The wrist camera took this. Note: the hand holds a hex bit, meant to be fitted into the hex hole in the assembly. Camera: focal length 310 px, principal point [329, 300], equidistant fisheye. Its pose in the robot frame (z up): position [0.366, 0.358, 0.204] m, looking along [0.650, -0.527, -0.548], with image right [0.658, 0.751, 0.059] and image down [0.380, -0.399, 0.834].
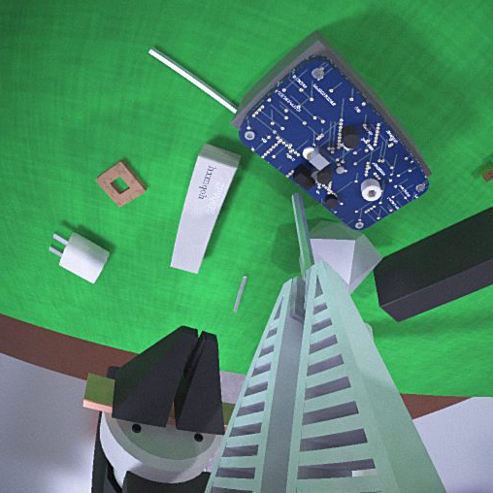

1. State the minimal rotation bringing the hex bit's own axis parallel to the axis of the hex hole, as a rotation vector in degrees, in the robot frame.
[1, -10, 0]
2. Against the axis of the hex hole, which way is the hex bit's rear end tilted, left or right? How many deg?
Right, 6 degrees
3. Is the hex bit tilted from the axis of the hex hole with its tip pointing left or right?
Left
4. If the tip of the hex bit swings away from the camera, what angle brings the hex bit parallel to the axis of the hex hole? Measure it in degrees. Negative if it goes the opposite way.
8
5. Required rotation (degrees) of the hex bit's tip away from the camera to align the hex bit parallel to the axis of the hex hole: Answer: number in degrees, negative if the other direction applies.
8
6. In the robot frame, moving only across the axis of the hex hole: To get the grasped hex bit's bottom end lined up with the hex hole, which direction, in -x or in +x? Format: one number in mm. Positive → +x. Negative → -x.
26.9
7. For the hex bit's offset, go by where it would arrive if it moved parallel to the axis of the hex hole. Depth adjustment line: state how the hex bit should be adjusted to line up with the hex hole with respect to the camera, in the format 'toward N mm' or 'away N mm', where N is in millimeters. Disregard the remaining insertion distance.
away 10.3 mm
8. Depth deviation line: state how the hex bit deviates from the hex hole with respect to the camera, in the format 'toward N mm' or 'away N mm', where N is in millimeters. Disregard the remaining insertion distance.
toward 10.3 mm
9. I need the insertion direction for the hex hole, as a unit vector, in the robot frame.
[0.00, 0.00, -1.00]
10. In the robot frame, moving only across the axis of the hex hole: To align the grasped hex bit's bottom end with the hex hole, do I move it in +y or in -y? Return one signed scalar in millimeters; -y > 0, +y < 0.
-20.6
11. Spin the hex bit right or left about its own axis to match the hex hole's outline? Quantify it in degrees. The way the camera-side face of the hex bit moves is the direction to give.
Unclear from this view: somewhere between 13 degrees left and 19 degrees right. A closer look or another angle would help.
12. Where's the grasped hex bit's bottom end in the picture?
[296, 195]
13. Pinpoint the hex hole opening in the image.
[372, 194]
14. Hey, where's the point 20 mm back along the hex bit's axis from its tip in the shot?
[302, 232]
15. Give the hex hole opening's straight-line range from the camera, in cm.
14.2 cm
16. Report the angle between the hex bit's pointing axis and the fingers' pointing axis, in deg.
14 degrees
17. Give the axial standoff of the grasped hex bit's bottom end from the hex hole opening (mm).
8.4 mm
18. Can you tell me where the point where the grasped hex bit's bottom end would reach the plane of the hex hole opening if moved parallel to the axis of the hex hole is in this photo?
[296, 184]
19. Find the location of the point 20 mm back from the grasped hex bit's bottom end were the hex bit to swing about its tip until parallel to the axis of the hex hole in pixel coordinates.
[295, 228]
